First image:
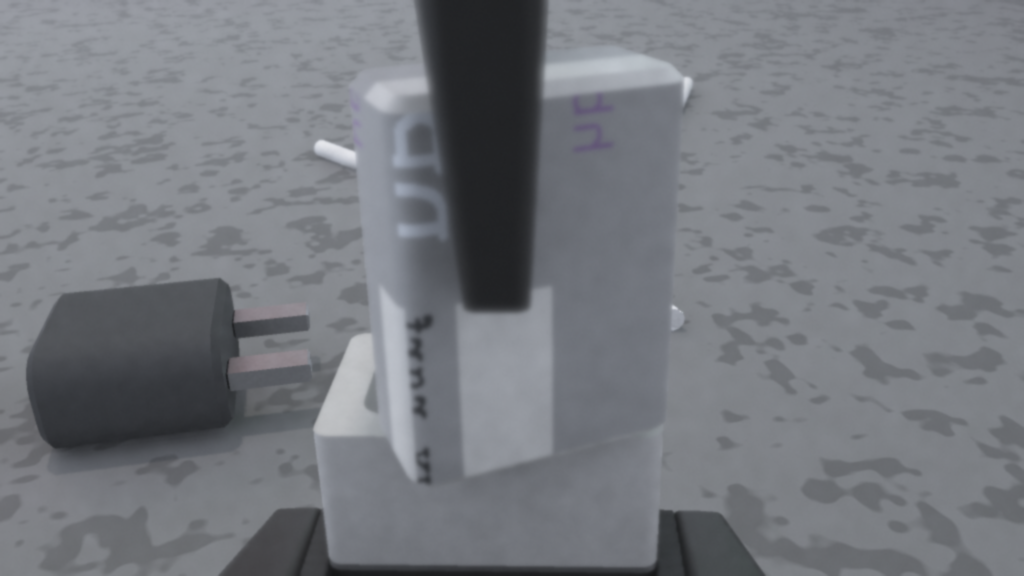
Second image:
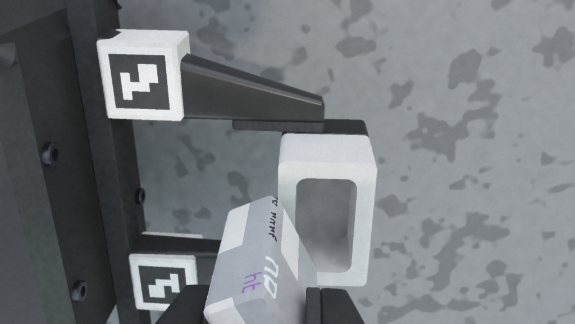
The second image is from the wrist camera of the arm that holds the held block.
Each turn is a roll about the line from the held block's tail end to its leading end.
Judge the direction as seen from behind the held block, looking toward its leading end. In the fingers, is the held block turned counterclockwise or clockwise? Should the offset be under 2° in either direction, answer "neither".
Counterclockwise
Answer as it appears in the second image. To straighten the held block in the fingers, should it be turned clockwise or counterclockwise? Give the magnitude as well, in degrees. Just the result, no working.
25.1° clockwise
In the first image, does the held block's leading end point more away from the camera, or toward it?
Away
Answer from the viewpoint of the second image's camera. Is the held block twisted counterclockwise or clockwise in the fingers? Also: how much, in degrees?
25.1° counterclockwise
